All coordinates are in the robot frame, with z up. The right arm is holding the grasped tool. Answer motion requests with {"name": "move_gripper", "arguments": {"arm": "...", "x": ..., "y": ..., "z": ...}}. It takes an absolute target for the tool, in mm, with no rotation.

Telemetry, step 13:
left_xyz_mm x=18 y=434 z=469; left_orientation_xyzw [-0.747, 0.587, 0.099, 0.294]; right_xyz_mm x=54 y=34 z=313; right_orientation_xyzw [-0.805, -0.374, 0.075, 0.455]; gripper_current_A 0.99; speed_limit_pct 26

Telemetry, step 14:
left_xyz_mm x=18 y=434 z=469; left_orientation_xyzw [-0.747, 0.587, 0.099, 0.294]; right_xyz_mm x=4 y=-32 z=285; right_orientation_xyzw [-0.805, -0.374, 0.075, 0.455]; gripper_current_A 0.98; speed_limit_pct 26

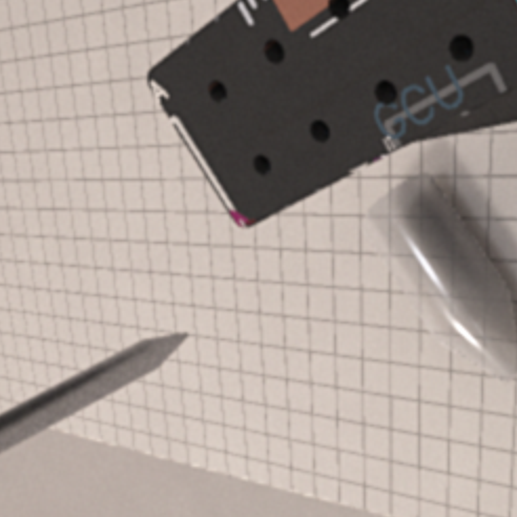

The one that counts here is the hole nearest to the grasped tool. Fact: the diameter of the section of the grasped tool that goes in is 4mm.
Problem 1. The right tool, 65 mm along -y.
{"name": "move_gripper", "arguments": {"arm": "right", "x": 4, "y": -97, "z": 285}}
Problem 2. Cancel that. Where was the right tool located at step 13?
x=54 y=34 z=313
